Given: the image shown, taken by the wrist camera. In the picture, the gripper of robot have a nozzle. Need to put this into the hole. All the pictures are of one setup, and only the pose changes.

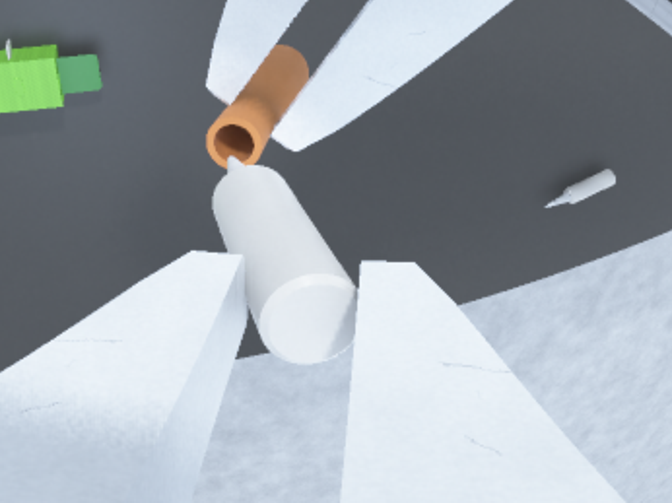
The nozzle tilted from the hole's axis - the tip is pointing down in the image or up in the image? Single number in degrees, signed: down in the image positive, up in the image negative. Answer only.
-1
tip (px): (231, 159)
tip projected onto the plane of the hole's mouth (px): (239, 146)

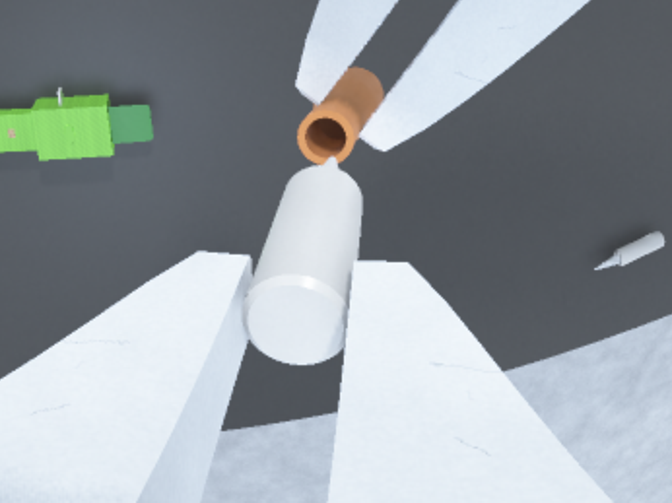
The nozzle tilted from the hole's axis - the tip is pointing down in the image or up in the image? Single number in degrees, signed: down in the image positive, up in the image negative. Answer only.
-7
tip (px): (332, 160)
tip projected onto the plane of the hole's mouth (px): (336, 153)

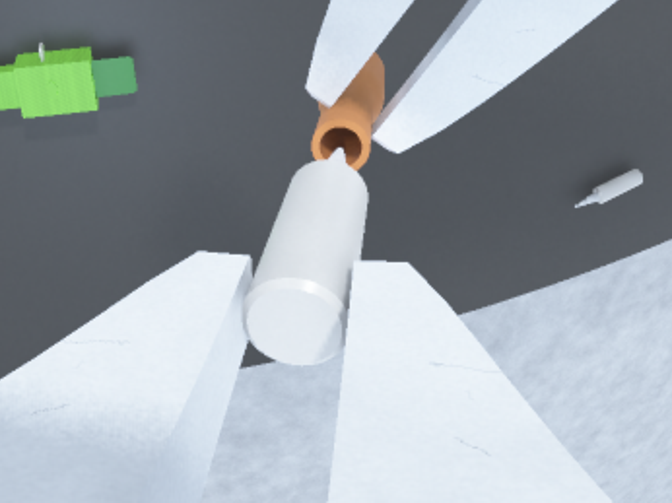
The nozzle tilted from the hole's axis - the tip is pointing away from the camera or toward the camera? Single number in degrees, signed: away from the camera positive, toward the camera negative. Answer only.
-3
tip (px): (339, 151)
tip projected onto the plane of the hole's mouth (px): (340, 147)

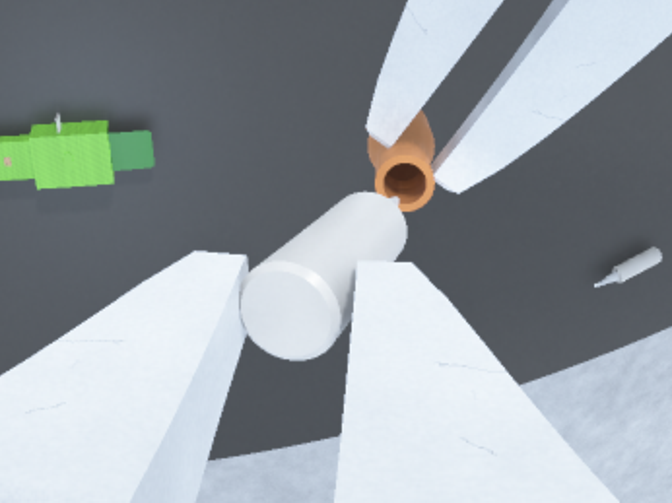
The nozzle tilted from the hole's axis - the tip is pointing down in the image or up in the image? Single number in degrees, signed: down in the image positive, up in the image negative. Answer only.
1
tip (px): (395, 200)
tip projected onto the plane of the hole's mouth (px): (395, 200)

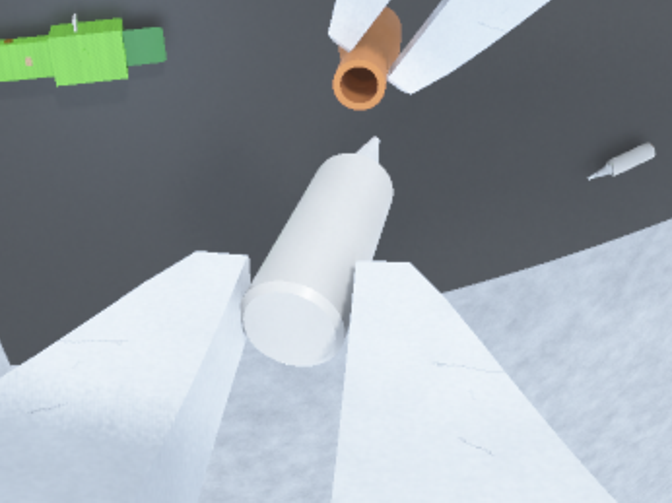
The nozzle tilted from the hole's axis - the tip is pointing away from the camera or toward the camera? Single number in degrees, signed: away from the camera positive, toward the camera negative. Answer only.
-5
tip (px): (375, 140)
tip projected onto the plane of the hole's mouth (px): (380, 107)
